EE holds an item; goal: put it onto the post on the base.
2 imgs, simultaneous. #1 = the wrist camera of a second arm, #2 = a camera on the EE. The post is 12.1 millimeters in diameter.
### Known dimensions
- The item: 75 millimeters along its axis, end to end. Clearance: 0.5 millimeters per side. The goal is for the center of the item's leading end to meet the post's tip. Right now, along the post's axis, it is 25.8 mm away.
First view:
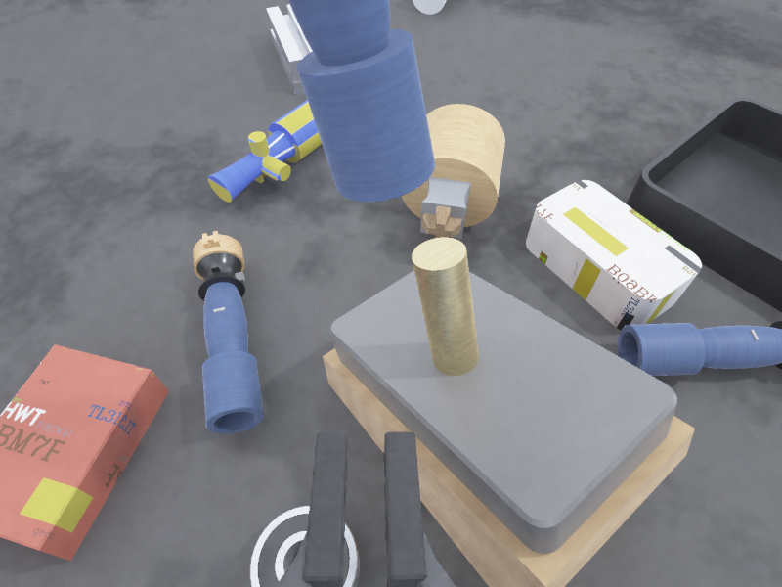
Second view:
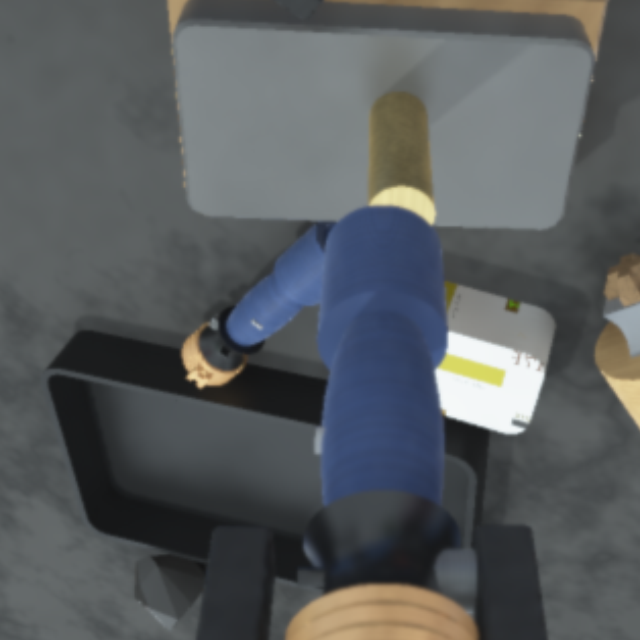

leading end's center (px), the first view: (385, 174)
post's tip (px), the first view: (438, 253)
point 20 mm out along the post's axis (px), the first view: (425, 171)
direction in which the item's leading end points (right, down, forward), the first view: [0.22, 0.73, 0.65]
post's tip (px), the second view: (401, 214)
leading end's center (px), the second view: (383, 252)
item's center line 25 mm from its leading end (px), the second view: (383, 363)
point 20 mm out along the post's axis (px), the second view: (403, 286)
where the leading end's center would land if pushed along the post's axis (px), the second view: (383, 160)
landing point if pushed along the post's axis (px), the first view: (409, 286)
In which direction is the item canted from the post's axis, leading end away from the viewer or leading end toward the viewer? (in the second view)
away
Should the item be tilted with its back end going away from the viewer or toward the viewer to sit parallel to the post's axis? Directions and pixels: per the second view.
away
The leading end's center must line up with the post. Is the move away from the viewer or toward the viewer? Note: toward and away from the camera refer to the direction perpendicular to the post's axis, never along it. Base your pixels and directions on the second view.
away
